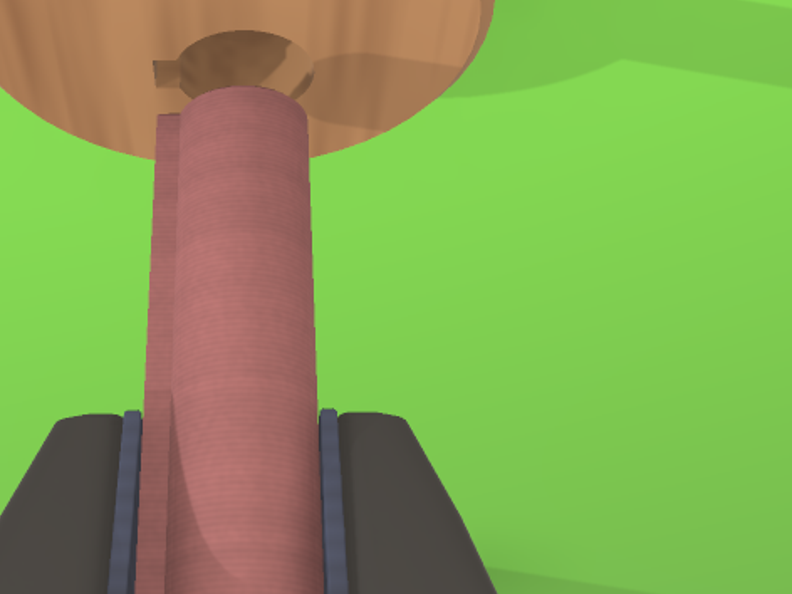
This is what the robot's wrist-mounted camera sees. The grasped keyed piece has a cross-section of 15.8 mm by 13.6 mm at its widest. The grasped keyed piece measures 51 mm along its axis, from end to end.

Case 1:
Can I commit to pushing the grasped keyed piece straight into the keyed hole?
Yes. It's lined up and straight, so push it straight in.
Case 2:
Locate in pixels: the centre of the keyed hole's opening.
(244, 73)
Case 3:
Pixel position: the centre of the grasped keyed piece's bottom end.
(243, 120)
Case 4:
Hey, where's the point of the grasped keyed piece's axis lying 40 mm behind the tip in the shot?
(243, 498)
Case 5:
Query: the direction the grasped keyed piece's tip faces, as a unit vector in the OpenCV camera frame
[0.00, -0.83, 0.56]
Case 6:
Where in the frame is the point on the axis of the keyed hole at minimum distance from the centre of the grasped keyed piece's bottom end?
(244, 119)
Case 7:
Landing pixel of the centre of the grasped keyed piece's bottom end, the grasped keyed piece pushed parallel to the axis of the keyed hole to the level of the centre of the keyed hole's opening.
(243, 73)
